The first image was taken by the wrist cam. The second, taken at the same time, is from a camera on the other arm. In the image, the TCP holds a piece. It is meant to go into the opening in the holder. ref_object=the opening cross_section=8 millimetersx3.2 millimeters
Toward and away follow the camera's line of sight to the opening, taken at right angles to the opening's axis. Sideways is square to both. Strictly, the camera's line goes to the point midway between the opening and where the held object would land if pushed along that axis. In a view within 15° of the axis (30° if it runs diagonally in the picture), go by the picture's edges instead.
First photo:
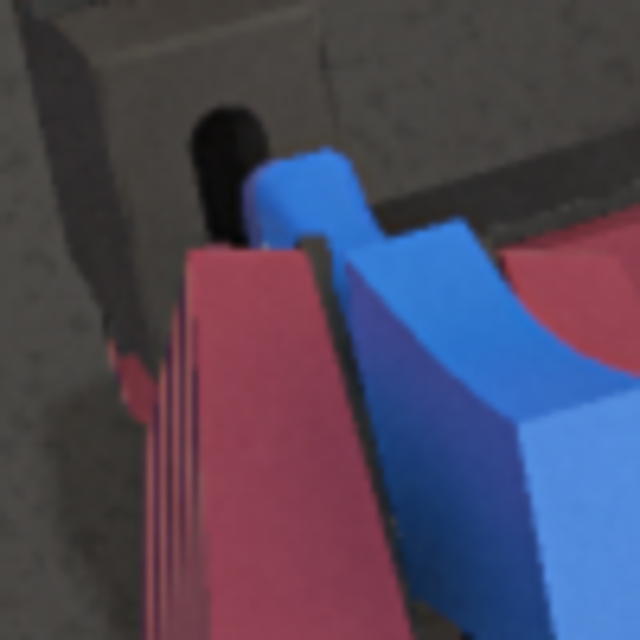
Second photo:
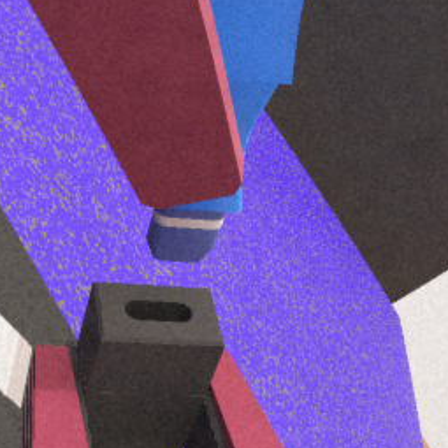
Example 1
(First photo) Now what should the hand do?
It's lined up and straight, so guide it straight in.
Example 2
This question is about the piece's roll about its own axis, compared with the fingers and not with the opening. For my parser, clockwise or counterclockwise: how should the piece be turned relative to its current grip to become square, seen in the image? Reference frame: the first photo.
clockwise
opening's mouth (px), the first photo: [240, 200]
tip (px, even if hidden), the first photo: [280, 245]
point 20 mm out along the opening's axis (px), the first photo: [359, 324]
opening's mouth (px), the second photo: [158, 311]
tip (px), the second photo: [176, 255]
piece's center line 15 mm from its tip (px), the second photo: [210, 138]
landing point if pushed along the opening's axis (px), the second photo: [159, 310]
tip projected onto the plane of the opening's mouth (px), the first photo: [236, 199]
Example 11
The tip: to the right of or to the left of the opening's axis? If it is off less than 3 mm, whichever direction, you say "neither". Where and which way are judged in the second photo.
neither
